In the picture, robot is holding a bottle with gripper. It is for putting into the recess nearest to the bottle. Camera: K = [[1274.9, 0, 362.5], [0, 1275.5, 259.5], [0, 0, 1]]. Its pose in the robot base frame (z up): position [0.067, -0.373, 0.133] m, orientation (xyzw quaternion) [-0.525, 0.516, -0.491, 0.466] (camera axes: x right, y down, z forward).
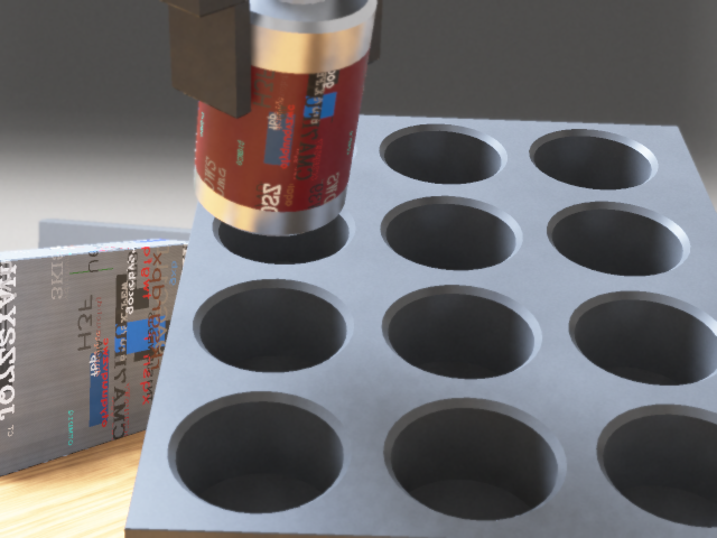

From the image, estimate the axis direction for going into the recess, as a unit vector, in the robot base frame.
[0.47, 0.00, -0.88]

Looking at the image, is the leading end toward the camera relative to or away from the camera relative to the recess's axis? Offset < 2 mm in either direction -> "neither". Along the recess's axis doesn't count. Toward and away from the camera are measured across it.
neither

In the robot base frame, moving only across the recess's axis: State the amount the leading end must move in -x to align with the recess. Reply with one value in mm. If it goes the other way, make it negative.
-0.7

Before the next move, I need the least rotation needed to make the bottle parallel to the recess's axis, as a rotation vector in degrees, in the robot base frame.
[-5, 6, -3]

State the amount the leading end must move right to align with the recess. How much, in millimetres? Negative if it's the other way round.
1.1

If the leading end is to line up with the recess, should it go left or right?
right

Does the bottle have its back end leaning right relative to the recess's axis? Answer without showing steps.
yes

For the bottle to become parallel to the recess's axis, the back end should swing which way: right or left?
left

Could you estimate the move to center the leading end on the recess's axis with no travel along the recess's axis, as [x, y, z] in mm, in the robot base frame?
[0.7, -1.0, 0.4]

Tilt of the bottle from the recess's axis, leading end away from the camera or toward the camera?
away

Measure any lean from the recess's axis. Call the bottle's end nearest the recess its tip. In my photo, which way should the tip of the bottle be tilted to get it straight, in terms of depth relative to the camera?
Toward the camera
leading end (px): (269, 193)
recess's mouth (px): (273, 323)
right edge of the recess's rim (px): (347, 323)
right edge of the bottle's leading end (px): (337, 199)
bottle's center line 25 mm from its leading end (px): (278, 115)
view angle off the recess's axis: 54 deg
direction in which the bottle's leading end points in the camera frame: [-0.14, 0.78, 0.62]

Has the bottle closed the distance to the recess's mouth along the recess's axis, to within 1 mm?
no
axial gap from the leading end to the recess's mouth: 43.3 mm
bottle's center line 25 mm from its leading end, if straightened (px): (269, 109)
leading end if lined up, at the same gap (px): (273, 192)
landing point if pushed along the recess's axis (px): (269, 324)
